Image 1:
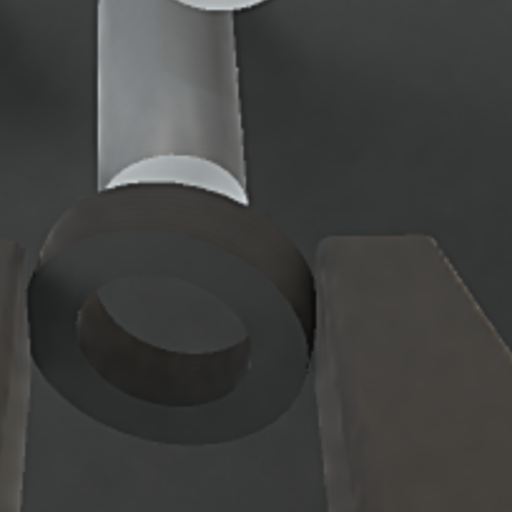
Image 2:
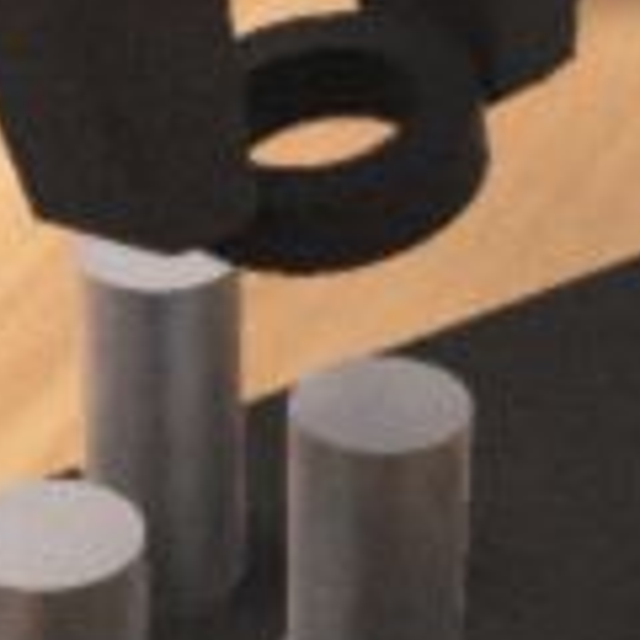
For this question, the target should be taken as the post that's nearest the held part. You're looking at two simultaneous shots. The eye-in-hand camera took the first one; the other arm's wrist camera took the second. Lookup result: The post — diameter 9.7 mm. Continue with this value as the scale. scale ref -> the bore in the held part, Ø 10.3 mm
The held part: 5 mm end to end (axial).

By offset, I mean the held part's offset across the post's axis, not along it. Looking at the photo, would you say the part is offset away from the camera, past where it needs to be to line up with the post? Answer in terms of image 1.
No
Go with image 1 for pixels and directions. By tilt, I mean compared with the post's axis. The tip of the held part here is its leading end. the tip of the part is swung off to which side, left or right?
right
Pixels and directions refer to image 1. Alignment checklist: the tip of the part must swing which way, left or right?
left
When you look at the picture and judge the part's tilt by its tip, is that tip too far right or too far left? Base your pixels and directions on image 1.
The tip is too far right.
